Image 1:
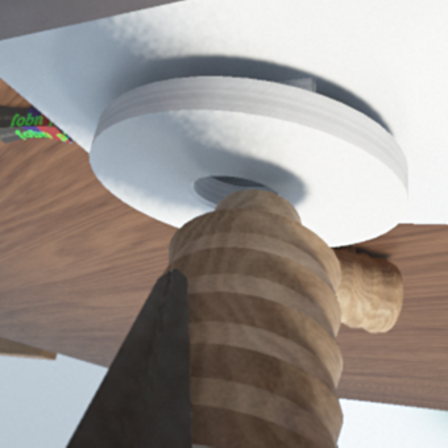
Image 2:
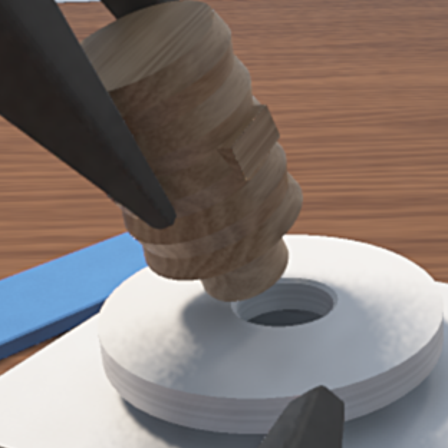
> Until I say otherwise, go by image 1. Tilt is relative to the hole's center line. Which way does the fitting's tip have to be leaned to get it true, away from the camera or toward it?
Toward
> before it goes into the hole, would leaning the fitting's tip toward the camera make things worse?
no
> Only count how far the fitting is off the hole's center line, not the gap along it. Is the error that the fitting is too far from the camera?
No
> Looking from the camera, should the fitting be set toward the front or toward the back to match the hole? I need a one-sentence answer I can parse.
It should be set toward the back.
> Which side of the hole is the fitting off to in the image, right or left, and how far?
Right, 5.7 mm
